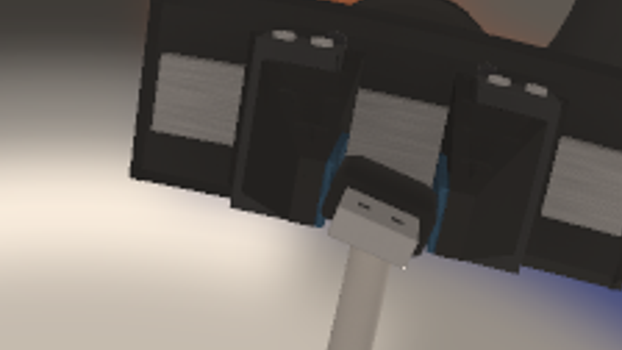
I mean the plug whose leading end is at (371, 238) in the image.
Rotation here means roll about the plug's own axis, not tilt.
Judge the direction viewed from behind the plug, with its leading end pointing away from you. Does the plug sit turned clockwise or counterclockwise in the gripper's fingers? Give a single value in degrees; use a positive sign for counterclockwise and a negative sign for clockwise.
11

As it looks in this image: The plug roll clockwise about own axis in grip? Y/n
Yes
